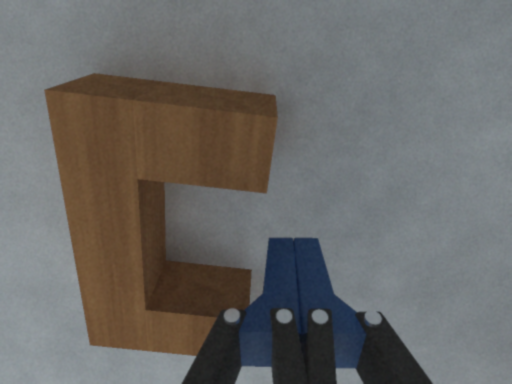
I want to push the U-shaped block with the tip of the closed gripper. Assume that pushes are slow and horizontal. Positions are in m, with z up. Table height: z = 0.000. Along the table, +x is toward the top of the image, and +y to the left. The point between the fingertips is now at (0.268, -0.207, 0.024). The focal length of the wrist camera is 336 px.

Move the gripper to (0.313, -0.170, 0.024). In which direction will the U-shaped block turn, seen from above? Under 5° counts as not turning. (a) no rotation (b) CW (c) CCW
c

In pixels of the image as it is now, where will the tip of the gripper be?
(187, 146)
